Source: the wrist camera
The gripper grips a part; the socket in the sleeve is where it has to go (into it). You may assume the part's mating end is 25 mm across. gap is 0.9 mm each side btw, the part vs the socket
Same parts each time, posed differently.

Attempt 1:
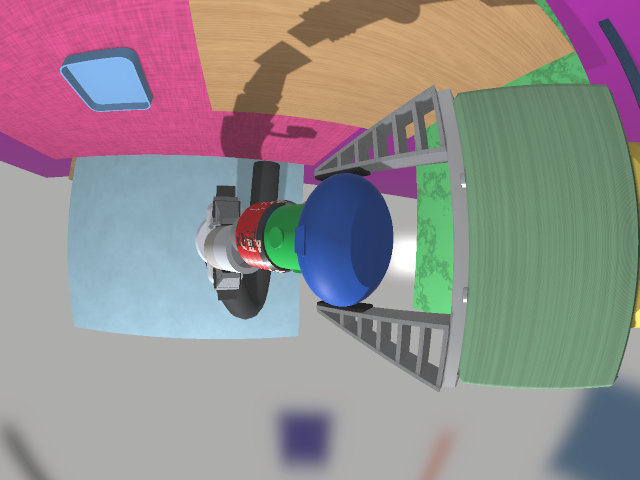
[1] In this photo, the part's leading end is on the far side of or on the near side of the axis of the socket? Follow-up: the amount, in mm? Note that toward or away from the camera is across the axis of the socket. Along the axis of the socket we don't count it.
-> 8.0 mm to the near side

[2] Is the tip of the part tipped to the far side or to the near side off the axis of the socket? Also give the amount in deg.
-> 0 degrees
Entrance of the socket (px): (247, 248)
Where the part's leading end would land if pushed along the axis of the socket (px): (238, 234)
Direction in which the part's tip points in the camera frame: [-0.77, -0.05, 0.64]
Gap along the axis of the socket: 10.0 mm

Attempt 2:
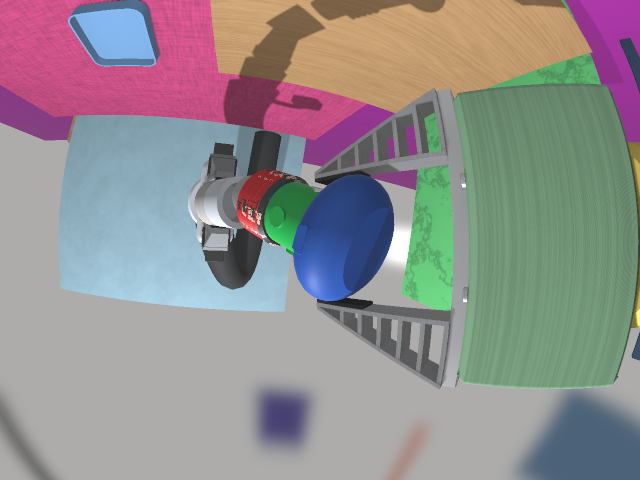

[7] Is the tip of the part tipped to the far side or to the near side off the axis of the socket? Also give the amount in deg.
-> 2 degrees to the far side
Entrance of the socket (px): (239, 202)
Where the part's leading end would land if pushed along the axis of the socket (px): (240, 194)
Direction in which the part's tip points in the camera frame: [-0.73, -0.37, 0.58]
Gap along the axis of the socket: 9.4 mm

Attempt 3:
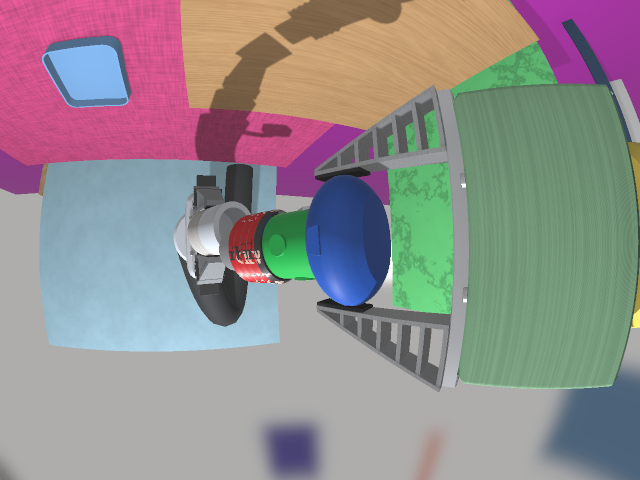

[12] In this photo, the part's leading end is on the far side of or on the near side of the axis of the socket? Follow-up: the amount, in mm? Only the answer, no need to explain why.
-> 8.6 mm to the near side

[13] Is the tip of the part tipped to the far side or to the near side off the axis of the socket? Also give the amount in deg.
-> 2 degrees to the near side
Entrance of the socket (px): (235, 227)
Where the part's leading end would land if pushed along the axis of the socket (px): (227, 250)
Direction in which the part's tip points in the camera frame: [-0.85, 0.08, 0.52]
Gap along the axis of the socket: 7.1 mm

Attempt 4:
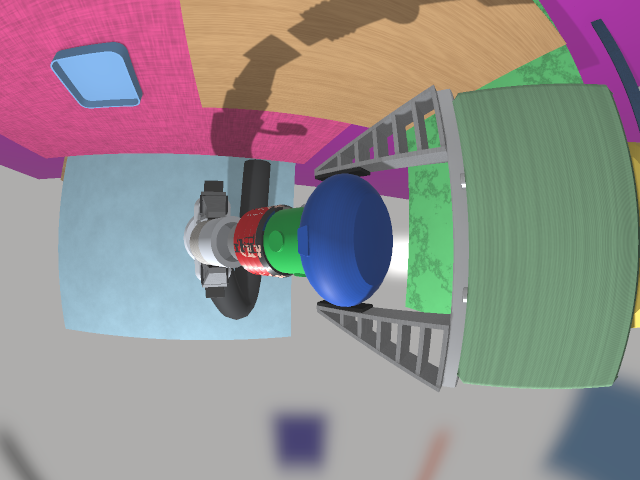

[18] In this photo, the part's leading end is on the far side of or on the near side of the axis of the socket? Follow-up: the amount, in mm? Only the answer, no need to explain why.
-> 0.0 mm

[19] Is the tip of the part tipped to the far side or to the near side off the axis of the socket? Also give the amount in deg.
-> 0 degrees
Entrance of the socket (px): (233, 241)
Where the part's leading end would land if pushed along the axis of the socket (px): (233, 241)
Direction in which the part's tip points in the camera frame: [-0.79, 0.01, 0.61]
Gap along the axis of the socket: 11.6 mm

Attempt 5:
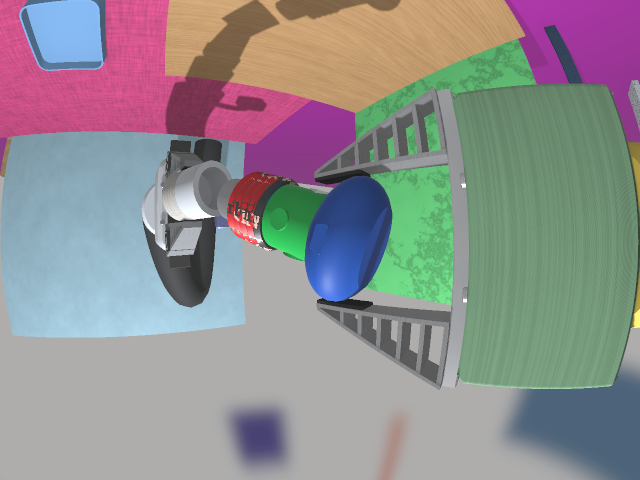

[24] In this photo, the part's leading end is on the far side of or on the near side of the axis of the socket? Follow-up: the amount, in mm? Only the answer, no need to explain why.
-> 3.3 mm to the far side

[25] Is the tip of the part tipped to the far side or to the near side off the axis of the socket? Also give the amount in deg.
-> 9 degrees to the far side
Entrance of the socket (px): (215, 188)
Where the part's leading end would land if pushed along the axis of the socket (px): (221, 200)
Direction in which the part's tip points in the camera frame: [-0.84, -0.31, 0.43]
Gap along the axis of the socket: 10.0 mm

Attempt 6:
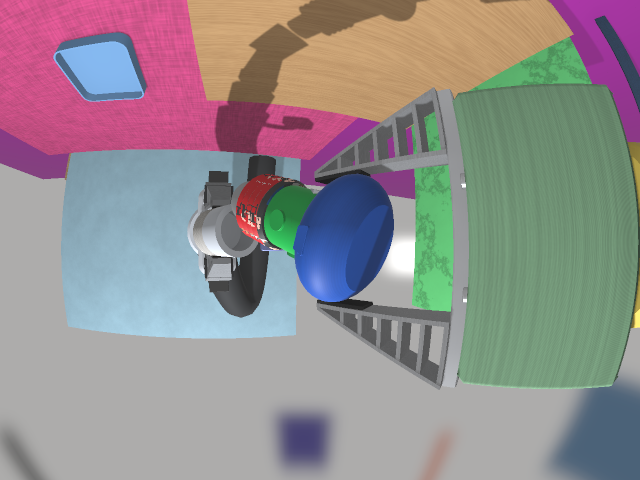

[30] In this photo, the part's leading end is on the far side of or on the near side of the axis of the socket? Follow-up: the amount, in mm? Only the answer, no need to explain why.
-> 5.9 mm to the far side
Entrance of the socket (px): (239, 230)
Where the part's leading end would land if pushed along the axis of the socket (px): (242, 201)
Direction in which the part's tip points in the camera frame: [-0.74, -0.32, 0.59]
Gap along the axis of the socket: 5.7 mm

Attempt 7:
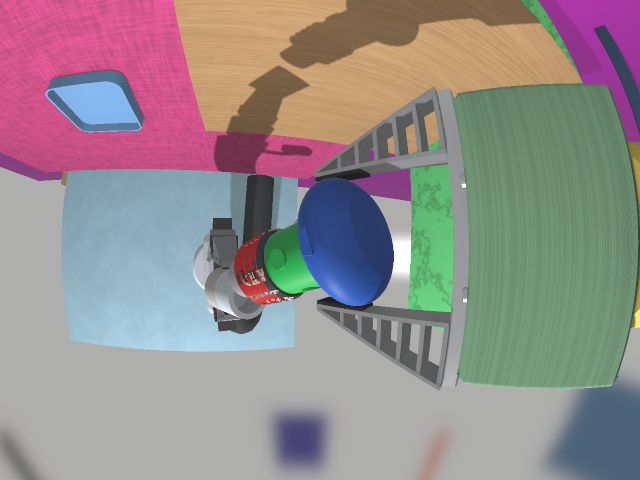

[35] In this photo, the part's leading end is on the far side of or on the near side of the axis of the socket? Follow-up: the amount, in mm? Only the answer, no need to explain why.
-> 15.6 mm to the near side
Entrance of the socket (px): (249, 295)
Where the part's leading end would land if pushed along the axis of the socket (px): (234, 276)
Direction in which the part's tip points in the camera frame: [-0.77, 0.30, 0.56]
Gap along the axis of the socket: 11.6 mm

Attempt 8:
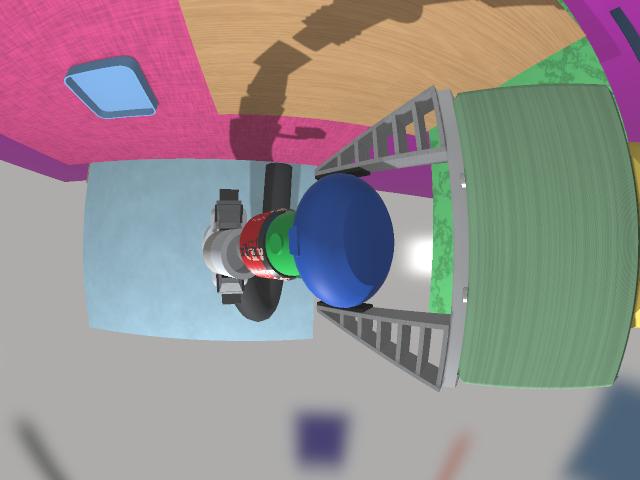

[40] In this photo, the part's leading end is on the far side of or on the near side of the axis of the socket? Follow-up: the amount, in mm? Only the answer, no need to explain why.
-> 0.9 mm to the far side

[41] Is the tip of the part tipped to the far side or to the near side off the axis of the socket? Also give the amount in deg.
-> 0 degrees
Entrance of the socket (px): (244, 253)
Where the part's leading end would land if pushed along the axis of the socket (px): (245, 246)
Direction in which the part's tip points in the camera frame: [-0.72, 0.05, 0.70]
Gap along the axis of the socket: 9.1 mm
